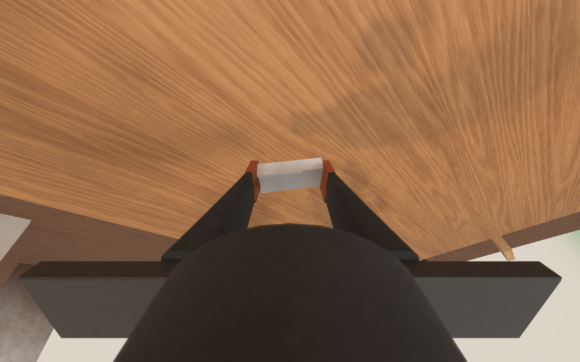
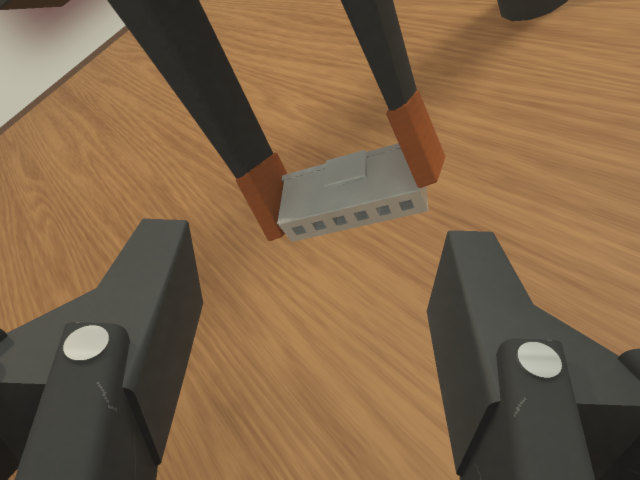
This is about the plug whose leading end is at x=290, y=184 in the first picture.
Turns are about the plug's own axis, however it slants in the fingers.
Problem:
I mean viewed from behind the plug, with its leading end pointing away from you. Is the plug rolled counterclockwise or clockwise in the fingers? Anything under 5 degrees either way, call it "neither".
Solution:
counterclockwise
